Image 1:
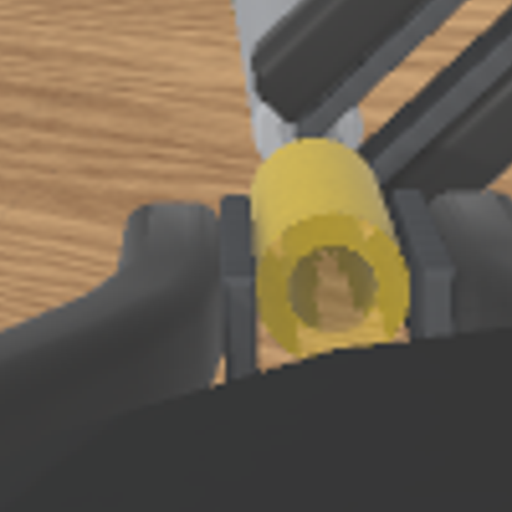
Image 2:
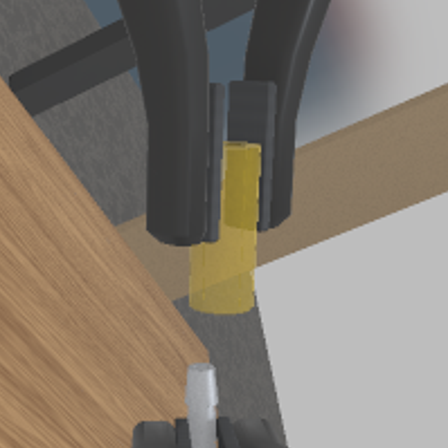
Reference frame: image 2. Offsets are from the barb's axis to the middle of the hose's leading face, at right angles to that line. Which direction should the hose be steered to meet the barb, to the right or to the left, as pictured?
It should be steered to the left.
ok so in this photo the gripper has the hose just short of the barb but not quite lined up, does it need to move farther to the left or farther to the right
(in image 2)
farther to the left
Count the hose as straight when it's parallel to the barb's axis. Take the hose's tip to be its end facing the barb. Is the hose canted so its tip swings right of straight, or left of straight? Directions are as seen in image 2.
Left
